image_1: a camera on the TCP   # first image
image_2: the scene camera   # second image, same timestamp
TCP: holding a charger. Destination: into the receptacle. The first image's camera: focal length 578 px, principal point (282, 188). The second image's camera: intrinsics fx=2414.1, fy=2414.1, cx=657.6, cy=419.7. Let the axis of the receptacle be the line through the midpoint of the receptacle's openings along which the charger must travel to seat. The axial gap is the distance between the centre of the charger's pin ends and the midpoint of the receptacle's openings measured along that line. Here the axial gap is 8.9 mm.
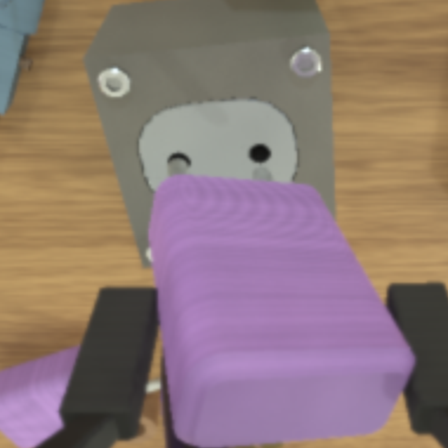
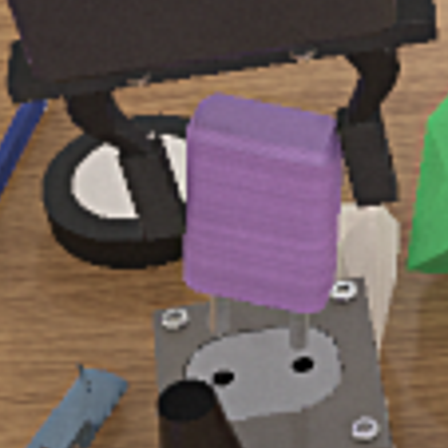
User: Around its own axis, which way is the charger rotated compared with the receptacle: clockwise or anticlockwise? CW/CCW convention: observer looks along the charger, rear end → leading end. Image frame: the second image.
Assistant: clockwise

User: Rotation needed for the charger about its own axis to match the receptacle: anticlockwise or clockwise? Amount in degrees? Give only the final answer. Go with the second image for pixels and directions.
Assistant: anticlockwise, 19°

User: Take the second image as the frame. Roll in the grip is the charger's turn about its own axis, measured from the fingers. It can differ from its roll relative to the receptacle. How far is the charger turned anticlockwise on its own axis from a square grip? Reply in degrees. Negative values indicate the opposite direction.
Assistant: -15

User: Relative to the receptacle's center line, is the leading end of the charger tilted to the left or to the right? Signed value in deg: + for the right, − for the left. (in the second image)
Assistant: -11

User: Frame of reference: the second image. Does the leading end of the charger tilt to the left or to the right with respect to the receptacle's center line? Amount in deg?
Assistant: left, 11°

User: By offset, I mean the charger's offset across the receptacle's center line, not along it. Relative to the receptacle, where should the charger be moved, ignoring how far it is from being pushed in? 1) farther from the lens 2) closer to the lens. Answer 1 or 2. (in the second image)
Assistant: 2

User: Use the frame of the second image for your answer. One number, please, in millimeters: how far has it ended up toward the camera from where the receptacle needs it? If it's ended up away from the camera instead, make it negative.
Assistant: -2.2 mm

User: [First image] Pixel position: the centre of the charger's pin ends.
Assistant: (219, 170)

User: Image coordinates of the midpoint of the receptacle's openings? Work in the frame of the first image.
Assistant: (219, 157)

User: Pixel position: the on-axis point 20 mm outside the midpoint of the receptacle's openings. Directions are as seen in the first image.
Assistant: (218, 208)

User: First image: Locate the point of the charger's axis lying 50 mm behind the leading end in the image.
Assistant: (278, 337)

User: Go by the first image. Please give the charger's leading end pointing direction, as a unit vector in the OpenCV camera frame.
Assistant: [-0.27, -0.53, 0.81]

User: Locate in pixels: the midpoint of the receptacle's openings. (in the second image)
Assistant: (262, 371)

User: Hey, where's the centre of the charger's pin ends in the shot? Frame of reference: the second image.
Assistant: (258, 337)

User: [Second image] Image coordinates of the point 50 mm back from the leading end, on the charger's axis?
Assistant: (265, 169)

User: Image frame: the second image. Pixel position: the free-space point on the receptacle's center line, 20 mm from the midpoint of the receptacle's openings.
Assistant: (248, 309)

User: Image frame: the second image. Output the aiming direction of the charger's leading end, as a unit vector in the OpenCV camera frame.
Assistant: [-0.14, 0.71, 0.69]

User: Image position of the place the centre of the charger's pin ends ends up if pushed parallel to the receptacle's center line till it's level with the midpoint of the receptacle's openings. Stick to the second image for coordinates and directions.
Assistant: (264, 364)

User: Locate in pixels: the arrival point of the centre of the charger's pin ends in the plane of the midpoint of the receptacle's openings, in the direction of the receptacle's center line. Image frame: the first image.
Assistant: (220, 149)
